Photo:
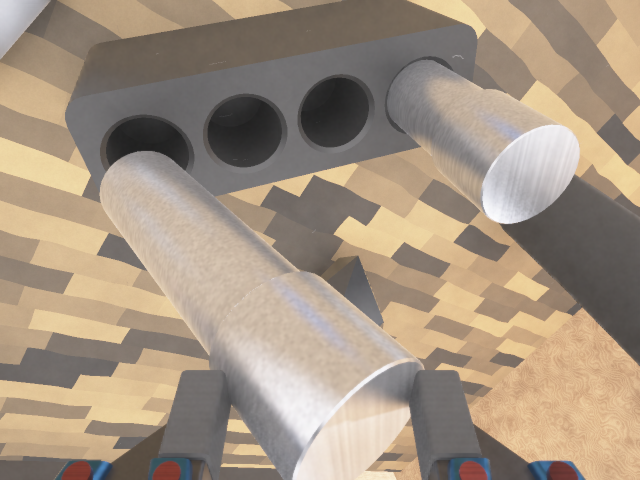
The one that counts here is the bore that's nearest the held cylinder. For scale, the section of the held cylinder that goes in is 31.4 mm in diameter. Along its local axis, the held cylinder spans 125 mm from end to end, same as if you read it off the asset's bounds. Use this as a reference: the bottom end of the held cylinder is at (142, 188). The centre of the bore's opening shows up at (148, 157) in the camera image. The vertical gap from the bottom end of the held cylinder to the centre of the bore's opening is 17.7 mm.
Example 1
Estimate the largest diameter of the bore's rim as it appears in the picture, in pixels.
84 px
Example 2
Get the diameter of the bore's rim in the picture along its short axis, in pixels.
70 px
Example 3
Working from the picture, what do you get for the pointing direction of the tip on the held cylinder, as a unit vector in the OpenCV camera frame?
[-0.62, -0.47, 0.63]
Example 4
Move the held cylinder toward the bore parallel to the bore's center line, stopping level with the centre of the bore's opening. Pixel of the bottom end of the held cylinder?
(142, 167)
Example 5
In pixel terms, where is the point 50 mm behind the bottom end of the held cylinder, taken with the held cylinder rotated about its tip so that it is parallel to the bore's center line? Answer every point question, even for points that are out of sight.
(140, 273)
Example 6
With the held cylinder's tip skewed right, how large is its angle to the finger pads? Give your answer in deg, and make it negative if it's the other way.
-38
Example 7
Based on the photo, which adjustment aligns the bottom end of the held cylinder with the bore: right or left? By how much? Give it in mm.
right, 2 mm
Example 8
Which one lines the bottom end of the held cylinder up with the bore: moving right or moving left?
right
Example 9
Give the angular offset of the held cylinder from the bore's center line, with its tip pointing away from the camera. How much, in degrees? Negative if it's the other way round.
+6
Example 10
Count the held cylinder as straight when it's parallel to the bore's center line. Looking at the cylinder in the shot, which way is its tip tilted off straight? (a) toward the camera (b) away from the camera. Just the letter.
b
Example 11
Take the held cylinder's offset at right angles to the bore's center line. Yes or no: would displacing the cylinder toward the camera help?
Yes
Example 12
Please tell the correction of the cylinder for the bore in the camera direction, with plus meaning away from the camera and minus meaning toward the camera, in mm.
-5 mm
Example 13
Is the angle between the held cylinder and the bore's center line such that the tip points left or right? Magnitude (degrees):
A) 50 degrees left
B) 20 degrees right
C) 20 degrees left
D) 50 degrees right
C
